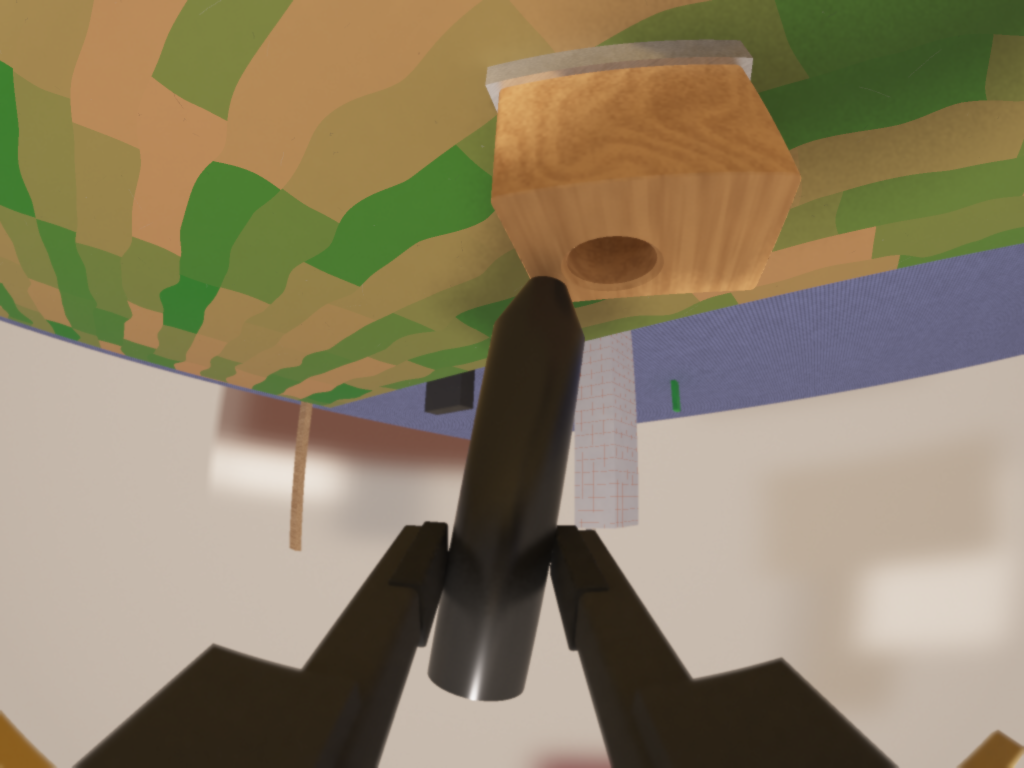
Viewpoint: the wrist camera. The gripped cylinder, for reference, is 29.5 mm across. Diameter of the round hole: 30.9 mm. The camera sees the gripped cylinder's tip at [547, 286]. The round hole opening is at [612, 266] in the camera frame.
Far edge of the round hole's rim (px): [610, 288]
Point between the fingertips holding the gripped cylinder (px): [499, 550]
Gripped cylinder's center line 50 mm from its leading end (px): [521, 433]
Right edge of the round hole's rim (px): [657, 265]
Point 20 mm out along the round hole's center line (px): [617, 320]
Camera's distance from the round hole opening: 14.3 cm
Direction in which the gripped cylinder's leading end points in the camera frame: [0.18, -0.95, 0.27]
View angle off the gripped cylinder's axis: 60.5 degrees
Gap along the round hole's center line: 0.0055 m
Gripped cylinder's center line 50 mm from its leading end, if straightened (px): [547, 435]

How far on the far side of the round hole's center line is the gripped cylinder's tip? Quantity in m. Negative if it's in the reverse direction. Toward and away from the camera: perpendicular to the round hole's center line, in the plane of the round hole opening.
0.0022

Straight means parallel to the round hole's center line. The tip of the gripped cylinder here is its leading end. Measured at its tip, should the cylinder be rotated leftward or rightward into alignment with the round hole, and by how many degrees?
Leftward, 8.8°

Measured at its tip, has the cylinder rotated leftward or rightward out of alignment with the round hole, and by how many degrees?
Rightward, 8.8°
